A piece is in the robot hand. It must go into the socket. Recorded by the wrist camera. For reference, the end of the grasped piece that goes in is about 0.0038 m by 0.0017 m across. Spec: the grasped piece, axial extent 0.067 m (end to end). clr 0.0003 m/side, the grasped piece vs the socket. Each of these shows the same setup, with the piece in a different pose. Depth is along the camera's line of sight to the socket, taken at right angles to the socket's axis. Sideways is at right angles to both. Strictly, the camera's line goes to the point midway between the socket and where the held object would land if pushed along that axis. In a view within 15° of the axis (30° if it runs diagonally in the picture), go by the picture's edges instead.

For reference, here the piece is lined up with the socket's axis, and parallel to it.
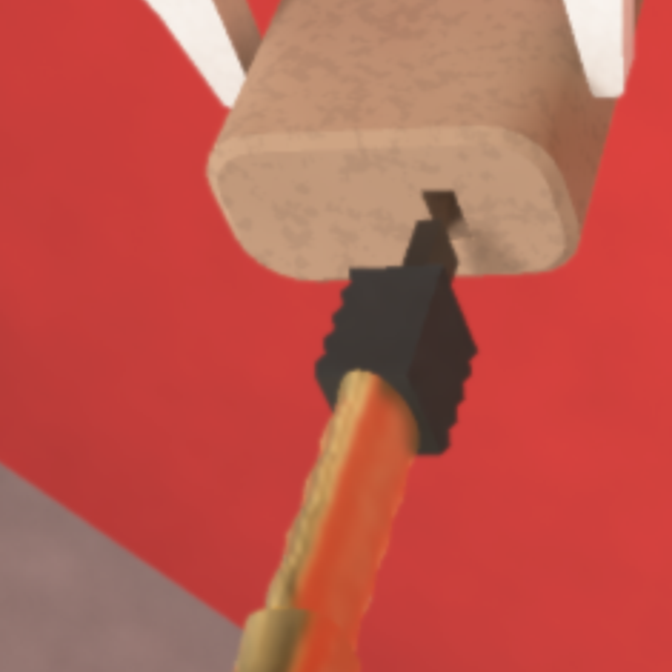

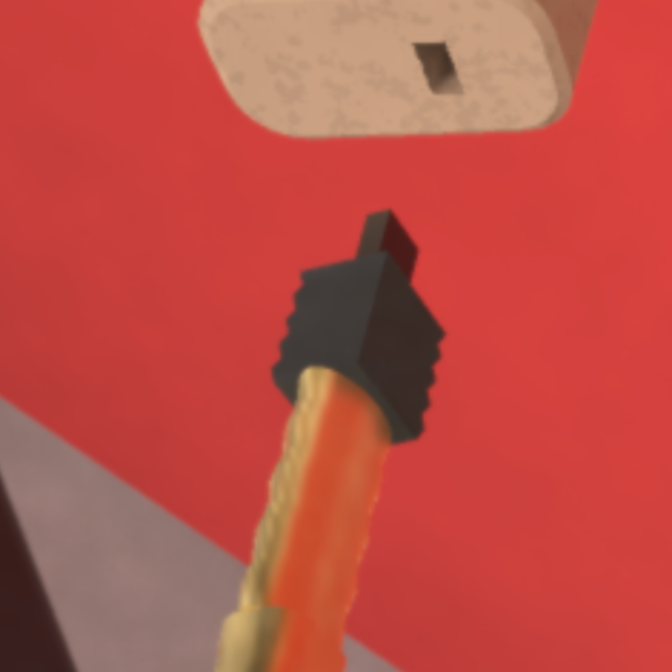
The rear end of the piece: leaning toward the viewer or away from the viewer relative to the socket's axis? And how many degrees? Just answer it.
Toward, 2 degrees

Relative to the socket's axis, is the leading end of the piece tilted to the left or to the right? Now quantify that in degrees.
Left, 2 degrees

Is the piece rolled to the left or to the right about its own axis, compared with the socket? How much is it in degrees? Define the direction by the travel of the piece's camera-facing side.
Left, 11 degrees

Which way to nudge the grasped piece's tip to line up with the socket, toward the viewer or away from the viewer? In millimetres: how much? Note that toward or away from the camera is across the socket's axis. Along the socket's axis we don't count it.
Toward, 5.8 mm
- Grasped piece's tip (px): (393, 230)

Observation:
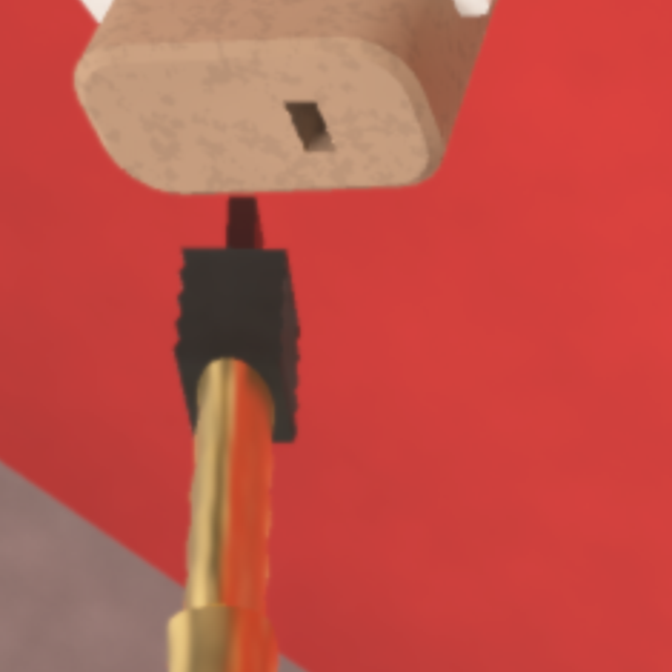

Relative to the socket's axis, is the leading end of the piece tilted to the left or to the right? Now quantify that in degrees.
Left, 12 degrees

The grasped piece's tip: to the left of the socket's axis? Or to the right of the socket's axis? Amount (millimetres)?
Left, 1.5 mm

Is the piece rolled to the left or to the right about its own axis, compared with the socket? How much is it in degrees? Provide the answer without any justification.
Right, 14 degrees

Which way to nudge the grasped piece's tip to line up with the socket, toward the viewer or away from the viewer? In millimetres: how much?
Away, 0.6 mm
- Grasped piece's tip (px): (246, 217)

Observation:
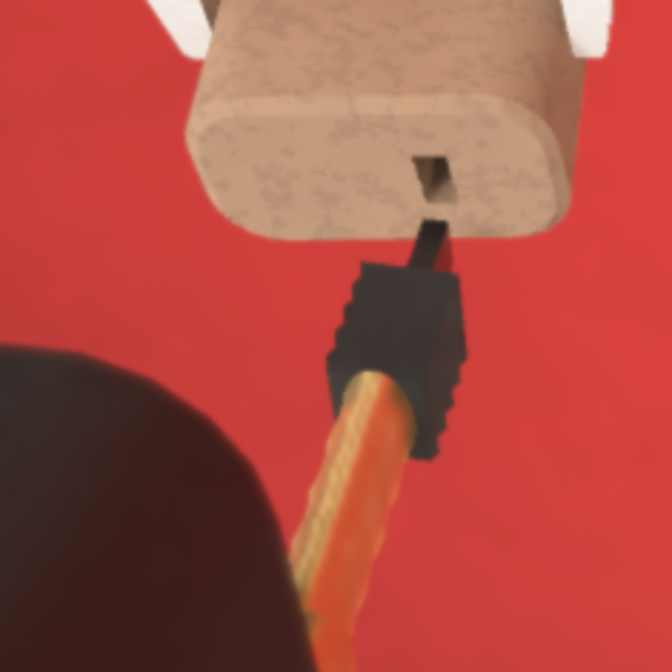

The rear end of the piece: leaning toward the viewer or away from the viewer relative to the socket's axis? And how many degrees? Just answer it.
Toward, 3 degrees

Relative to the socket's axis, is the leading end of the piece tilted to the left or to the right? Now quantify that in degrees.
Right, 6 degrees

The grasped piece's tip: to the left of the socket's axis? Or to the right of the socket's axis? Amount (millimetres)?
Right, 0.8 mm

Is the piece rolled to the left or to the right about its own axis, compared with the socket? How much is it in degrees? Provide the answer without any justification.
Right, 8 degrees

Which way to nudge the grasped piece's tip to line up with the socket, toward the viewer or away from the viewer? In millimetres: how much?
Toward, 2.0 mm
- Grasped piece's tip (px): (438, 240)

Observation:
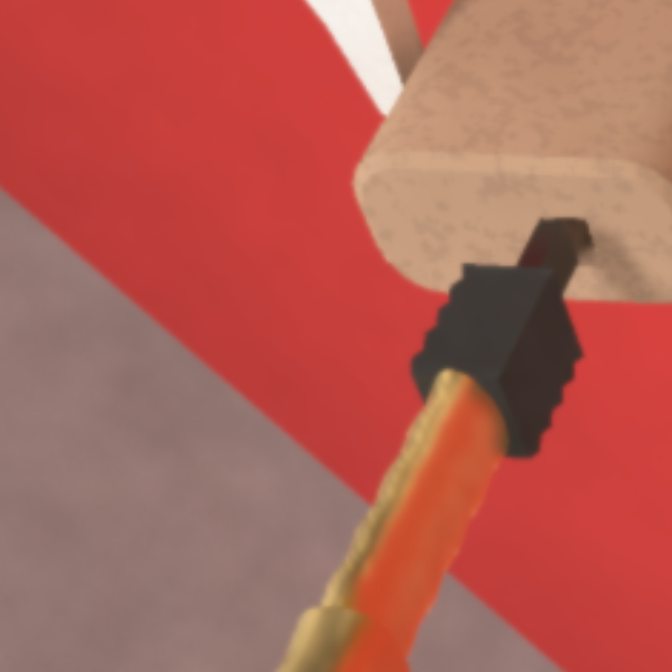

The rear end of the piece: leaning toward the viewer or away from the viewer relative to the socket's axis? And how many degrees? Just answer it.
Away, 1 degree

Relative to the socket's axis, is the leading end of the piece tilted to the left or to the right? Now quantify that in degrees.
Right, 1 degree

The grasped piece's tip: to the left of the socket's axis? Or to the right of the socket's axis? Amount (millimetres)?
Left, 1.2 mm

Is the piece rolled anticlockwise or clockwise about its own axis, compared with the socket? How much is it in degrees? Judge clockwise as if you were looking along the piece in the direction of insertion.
0 degrees

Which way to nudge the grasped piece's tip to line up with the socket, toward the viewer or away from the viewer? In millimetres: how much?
Away, 2.2 mm
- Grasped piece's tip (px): (560, 239)

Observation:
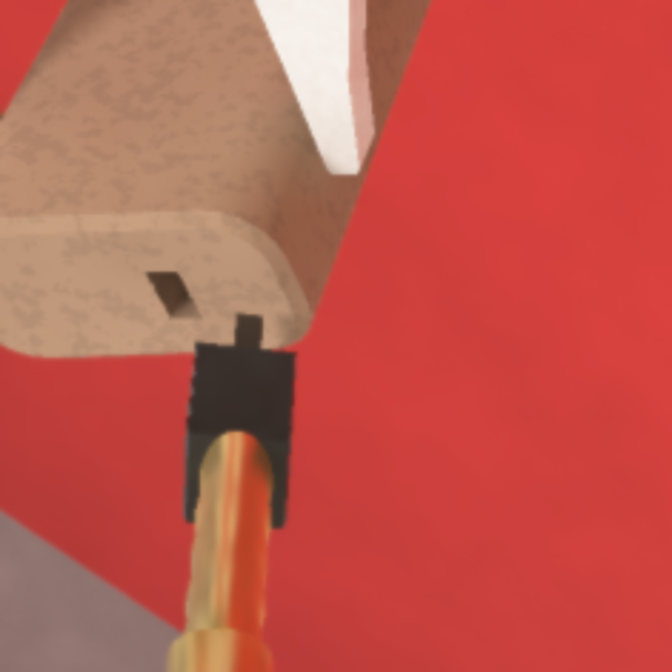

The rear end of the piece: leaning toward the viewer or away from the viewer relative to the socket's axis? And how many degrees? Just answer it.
Toward, 15 degrees

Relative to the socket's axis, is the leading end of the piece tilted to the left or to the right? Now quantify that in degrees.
Left, 8 degrees

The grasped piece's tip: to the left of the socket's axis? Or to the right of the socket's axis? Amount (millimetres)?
Right, 5.3 mm

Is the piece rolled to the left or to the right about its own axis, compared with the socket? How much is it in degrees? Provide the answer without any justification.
Right, 22 degrees
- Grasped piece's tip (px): (249, 336)

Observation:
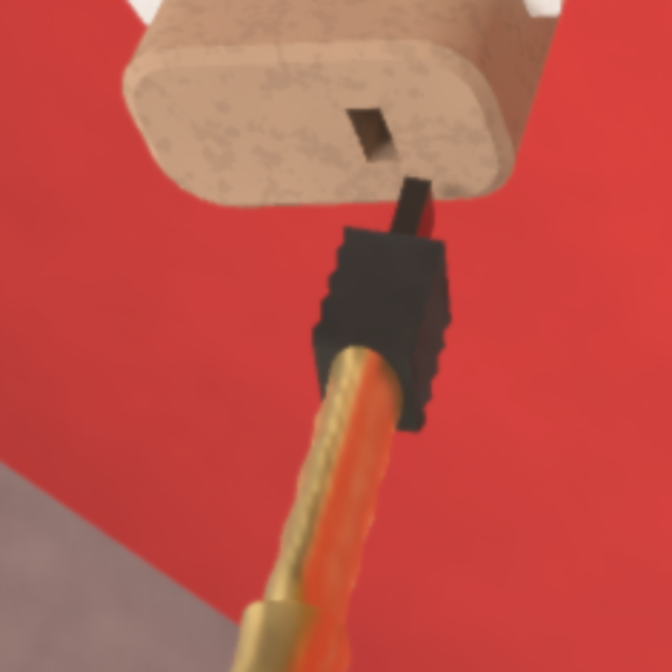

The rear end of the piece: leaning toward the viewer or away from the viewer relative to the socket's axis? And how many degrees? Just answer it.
Away, 4 degrees

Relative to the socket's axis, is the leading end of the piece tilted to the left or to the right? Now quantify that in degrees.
Left, 2 degrees

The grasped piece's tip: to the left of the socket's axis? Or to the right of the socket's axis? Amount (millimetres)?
Right, 3.9 mm

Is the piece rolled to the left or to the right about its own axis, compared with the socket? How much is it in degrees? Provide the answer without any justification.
Right, 15 degrees

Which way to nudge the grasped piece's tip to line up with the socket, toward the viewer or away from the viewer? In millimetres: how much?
Toward, 1.7 mm
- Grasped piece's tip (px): (420, 197)

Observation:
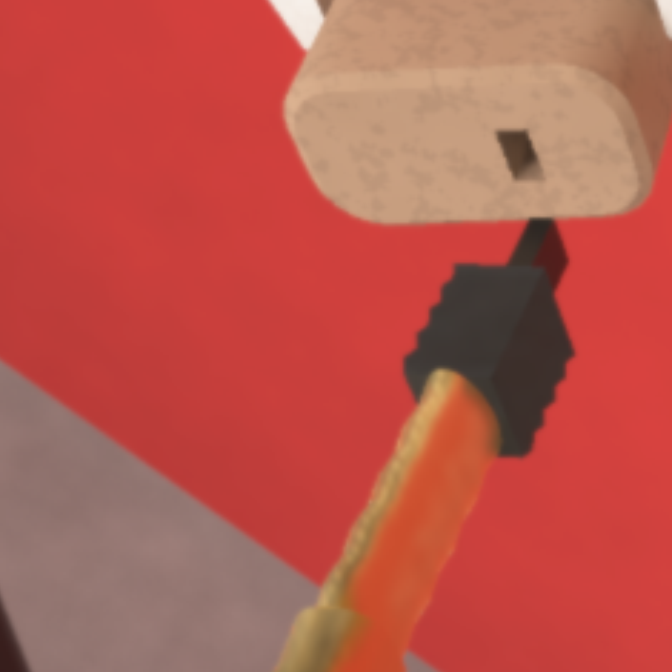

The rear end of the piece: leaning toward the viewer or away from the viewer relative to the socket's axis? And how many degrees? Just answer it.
Away, 3 degrees

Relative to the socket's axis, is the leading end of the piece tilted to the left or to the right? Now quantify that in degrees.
Right, 5 degrees

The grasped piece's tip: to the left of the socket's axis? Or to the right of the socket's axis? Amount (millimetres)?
Right, 3.5 mm

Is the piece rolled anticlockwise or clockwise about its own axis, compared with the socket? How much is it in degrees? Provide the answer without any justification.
Clockwise, 2 degrees

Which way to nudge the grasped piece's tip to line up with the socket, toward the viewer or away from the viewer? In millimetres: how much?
Toward, 1.5 mm
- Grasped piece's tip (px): (550, 238)
